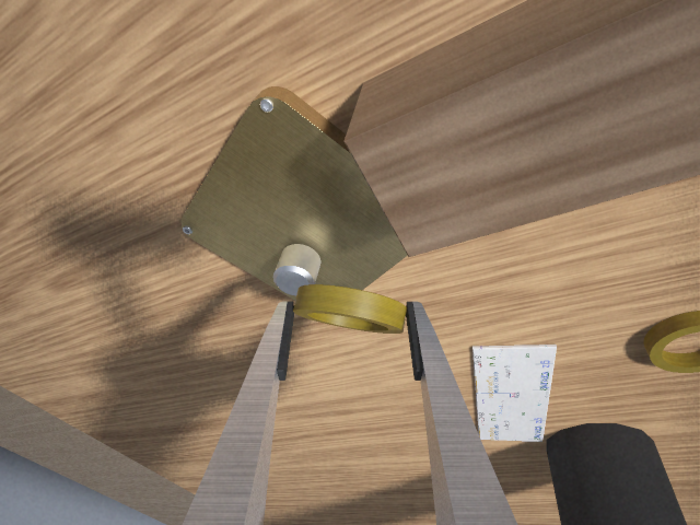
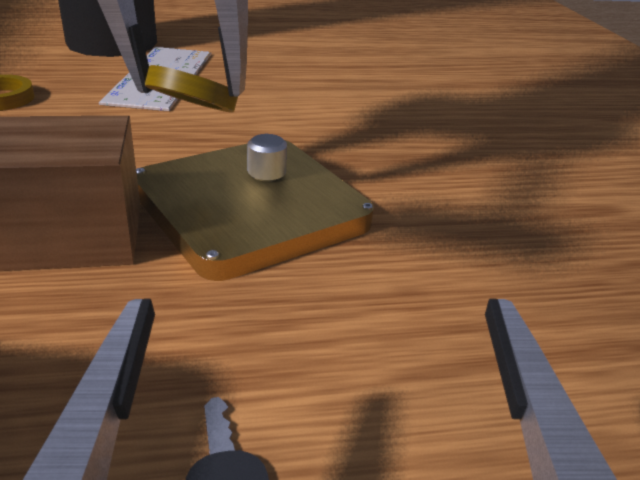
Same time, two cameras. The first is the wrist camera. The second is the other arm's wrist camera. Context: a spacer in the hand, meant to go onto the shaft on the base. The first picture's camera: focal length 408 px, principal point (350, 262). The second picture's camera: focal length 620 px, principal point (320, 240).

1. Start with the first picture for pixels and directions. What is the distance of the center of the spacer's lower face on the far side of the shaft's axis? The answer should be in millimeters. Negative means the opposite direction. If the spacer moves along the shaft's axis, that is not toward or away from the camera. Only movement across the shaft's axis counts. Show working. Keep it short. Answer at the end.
The first picture: leading end at (352, 299), shaft at (292, 283)
The second picture: leading end at (190, 99), shaft at (267, 140)
Let g be the gap along the axis, d the offset away from the first picture's camera, and s the offset to the right in the first picture
s ≈ 27.0 mm
In the first picture it looks -1.7 mm out along the axis: 0.75 g + 0.66 d - 0.06 s = -1.7
In the second picture it looks -38.0 mm across the axis (right is positive): 0.58 d - 0.81 s = -38.0
Solving: g = 24.4 mm, d = -27.8 mm
Answer: -27.8

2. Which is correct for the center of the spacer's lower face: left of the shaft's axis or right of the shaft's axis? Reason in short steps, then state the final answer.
Leading end at (352, 299), shaft at (292, 283)
Gap along the axis ≈ 24.0 mm
Pushed straight on, it lands at (359, 259)
Its miss has a component of 58.0 px right
Scale that way ≈ 2.15 px/mm
Offset = 58.0 / 2.15 = 27.0 mm
Answer: right

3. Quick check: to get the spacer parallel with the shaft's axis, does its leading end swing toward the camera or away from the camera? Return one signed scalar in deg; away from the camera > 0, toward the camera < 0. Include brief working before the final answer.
If it were straight, the spacer would be seen about 49° from end-on
It's seen about 80° from end-on
Its rear end leans 80 - 49 = 31° away from the camera, so its leading end points toward the camera
Answer: 31
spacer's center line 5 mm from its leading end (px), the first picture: (349, 311)
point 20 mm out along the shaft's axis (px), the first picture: (281, 315)
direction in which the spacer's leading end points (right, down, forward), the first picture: [0.18, -0.95, 0.26]
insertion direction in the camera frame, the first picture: [0.14, -0.68, 0.72]
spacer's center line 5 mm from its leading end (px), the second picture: (192, 89)
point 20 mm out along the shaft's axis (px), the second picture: (268, 104)
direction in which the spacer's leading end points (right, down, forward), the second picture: [-0.27, 0.96, 0.08]
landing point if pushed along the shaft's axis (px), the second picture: (192, 144)
